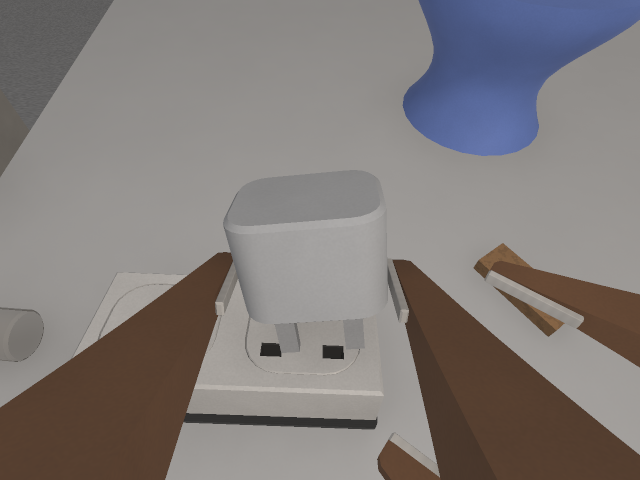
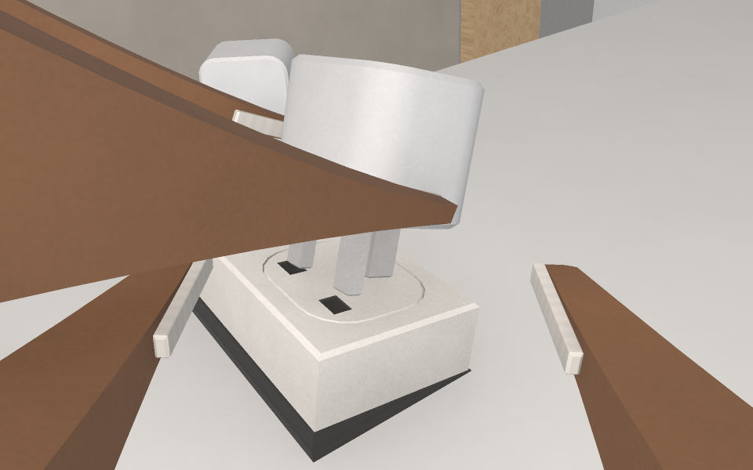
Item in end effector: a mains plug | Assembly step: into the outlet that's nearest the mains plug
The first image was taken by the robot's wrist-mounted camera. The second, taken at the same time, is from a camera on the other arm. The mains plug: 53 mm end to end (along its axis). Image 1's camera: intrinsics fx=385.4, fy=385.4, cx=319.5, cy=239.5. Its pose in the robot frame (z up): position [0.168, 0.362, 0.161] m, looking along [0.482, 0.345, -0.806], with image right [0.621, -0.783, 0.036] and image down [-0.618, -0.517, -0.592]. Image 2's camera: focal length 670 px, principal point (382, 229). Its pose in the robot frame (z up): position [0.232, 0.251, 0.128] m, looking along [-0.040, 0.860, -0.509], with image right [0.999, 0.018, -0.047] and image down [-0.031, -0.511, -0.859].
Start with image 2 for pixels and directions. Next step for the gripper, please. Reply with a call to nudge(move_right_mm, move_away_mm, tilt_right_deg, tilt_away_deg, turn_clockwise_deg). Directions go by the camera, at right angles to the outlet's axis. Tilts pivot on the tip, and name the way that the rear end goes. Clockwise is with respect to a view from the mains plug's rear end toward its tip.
nudge(-2.6, 7.1, -4, -14, 0)
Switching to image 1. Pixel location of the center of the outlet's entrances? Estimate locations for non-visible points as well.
(303, 328)
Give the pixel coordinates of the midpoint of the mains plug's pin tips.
(323, 327)
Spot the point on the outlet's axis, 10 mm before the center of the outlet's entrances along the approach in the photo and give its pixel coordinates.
(303, 312)
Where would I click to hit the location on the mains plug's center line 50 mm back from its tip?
(305, 204)
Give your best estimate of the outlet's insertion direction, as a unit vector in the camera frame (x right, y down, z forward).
[-0.04, 0.72, 0.69]
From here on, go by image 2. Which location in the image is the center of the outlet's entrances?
(343, 276)
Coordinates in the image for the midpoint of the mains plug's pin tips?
(352, 276)
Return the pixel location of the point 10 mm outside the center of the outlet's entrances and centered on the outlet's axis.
(345, 243)
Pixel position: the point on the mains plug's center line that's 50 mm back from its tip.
(384, 80)
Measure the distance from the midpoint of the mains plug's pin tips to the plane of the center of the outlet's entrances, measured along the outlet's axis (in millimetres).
4.2 mm
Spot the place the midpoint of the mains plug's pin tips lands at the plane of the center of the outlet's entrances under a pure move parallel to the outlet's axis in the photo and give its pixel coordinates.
(351, 290)
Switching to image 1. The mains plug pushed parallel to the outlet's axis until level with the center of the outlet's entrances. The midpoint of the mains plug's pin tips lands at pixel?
(323, 333)
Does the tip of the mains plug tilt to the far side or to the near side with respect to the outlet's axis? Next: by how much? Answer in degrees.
Near side, 12°
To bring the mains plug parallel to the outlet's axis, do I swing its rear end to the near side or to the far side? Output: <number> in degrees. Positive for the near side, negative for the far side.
12
